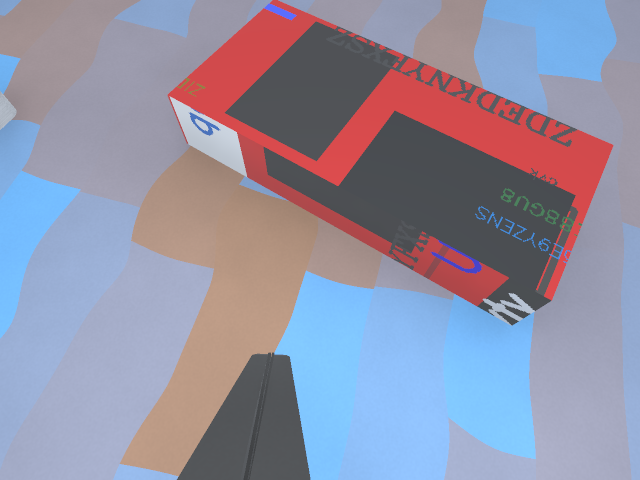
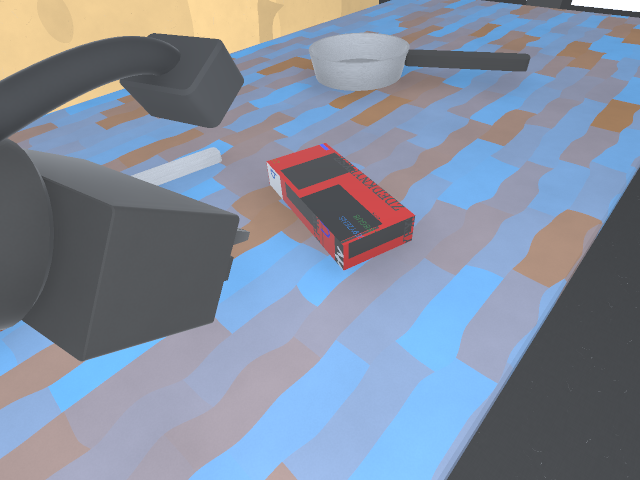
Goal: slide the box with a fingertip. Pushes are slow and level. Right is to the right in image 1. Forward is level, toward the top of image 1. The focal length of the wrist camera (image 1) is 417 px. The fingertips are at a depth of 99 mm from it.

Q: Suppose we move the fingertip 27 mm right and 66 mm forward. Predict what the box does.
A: It slides along with almost no turn.

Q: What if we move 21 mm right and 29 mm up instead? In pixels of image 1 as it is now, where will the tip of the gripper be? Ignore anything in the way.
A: (379, 332)
